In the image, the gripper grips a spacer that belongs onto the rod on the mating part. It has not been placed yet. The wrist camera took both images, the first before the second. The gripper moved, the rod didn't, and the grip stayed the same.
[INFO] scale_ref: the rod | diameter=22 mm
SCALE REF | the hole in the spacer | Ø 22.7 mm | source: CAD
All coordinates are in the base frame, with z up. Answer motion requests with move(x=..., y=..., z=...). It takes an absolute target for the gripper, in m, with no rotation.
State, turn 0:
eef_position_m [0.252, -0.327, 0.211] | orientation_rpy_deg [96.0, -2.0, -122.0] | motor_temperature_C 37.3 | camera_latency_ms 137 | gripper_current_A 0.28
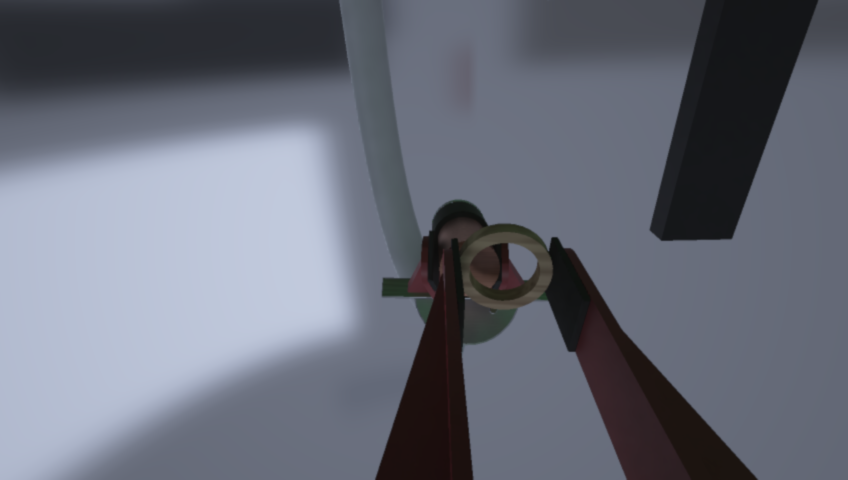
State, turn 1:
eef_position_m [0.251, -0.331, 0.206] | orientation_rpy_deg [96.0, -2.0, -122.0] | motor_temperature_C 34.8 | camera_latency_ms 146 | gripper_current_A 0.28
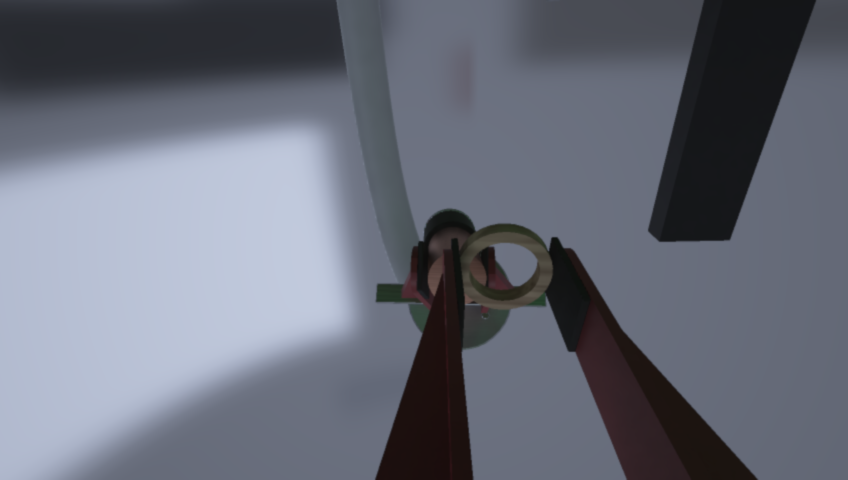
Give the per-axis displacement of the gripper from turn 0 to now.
[-0.001, -0.004, -0.005]
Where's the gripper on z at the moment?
0.206
